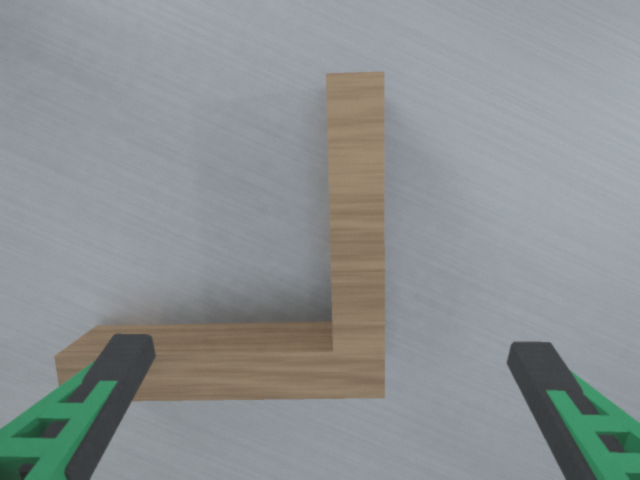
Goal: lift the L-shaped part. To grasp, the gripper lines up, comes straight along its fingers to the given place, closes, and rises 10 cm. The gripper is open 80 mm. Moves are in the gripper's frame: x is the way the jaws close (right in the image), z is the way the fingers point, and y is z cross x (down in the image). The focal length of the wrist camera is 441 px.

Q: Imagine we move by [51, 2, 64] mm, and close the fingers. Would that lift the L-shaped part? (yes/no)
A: no

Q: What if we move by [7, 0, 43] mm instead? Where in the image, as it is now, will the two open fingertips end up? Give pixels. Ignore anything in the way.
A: [226, 257] and [482, 260]

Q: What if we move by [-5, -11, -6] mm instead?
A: [112, 321] and [506, 328]

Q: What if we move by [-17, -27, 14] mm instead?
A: [86, 211] and [434, 215]

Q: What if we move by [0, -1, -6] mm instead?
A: [145, 360] and [517, 367]
